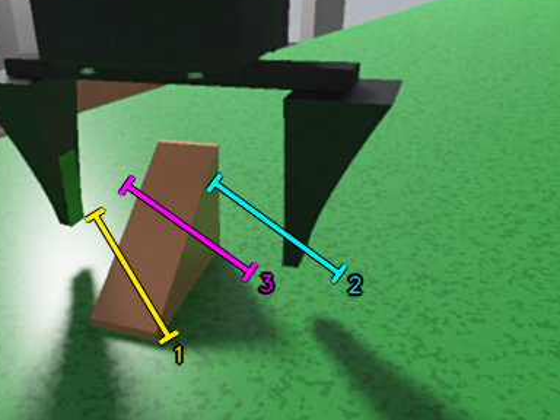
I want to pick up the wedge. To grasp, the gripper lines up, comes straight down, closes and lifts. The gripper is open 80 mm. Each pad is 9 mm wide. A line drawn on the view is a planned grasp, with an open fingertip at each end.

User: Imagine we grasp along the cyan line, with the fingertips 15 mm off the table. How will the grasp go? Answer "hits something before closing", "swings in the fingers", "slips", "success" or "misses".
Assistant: misses
